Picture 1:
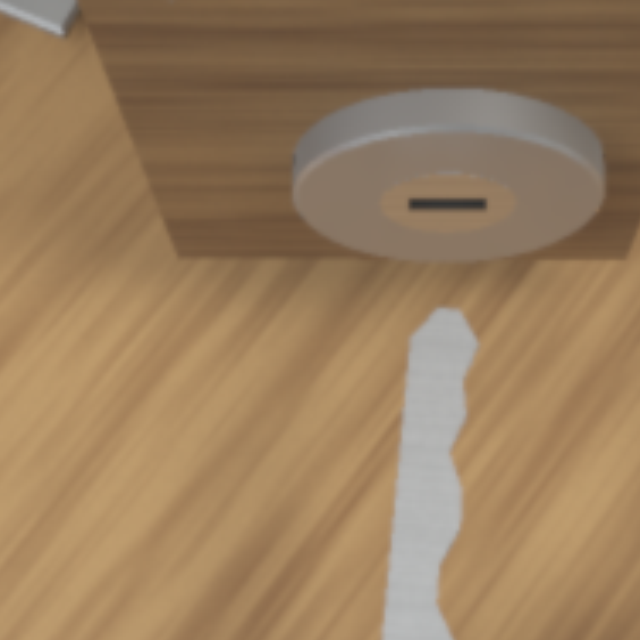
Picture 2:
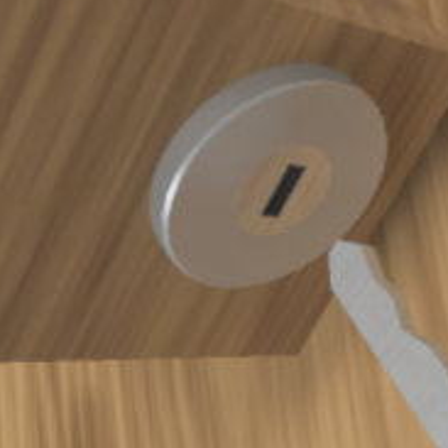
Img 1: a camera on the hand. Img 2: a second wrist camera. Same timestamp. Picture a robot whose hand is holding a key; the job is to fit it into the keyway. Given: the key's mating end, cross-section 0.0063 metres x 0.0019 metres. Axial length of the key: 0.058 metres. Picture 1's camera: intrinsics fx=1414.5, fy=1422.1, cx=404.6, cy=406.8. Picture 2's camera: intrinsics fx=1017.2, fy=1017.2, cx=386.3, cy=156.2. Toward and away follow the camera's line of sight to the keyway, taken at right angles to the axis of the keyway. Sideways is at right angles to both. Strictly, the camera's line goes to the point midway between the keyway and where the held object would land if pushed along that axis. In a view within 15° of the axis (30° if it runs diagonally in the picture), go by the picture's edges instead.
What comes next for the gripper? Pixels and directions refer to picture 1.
Tilt the key's tail end 5° to the right, pivoting on its tip. Move the key 1.4 mm toward the viewer. Then slide it straight in.
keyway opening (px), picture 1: (447, 203)
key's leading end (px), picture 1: (448, 312)
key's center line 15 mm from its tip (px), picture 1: (434, 476)
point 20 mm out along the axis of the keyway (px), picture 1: (449, 417)
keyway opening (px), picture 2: (283, 191)
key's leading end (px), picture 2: (339, 247)
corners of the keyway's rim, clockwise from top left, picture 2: (288, 163), (306, 166), (278, 217), (260, 215)
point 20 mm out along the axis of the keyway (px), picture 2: (382, 310)
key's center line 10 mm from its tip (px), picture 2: (388, 316)
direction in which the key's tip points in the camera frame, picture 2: [-0.51, -0.63, 0.58]
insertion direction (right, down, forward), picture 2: [-0.55, -0.56, 0.62]
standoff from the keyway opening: 9.9 mm
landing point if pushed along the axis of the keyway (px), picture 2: (292, 192)
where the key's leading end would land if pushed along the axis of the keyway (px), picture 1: (447, 210)
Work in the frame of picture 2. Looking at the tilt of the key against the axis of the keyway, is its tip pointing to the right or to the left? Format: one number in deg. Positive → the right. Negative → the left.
+4
